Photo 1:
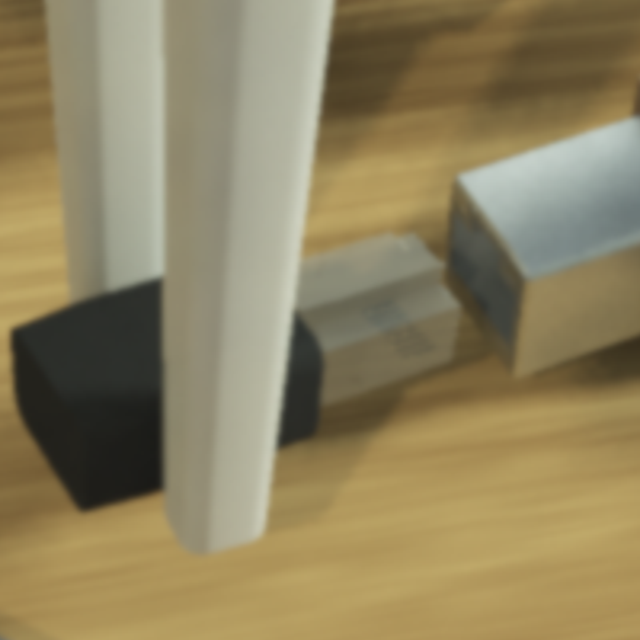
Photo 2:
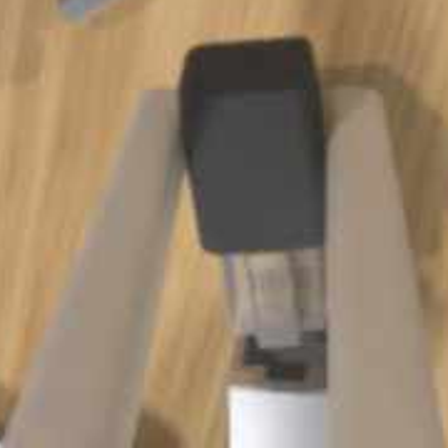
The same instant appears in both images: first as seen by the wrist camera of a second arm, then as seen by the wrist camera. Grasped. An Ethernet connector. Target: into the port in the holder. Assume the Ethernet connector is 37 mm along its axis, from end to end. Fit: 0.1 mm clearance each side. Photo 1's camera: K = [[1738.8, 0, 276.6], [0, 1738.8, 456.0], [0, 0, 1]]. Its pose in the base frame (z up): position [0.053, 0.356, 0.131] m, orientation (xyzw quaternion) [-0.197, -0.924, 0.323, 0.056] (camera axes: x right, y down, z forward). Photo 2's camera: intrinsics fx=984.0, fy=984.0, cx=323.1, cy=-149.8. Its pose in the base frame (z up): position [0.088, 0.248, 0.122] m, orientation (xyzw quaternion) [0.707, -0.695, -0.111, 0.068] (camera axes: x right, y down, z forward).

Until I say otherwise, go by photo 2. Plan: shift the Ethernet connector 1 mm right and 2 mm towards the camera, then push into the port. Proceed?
No. That move goes the wrong way. Swing the Ethernet connector's rear end 6 degrees right and 6 degrees away from the camera, pivoting on its tip. Turn it 4 degrees clockwise, as seen from its rear end. Move the Ethernet connector 1 mm right and 2 mm away from the camera. Then guide it straight in.
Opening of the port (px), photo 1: [482, 279]
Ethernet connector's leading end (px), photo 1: [422, 295]
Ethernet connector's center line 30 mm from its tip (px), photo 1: [125, 393]
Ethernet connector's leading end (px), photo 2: [280, 312]
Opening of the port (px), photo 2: [289, 348]
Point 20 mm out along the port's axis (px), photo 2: [289, 215]
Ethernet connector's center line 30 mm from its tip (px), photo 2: [253, 118]
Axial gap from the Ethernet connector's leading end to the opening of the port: 7 mm
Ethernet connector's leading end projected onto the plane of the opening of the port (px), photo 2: [280, 357]
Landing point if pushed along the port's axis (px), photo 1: [488, 272]

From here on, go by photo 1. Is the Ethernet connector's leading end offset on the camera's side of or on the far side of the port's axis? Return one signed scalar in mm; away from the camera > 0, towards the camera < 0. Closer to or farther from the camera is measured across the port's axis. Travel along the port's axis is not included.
-2

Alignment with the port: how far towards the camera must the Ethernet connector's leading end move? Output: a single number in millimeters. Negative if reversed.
-2
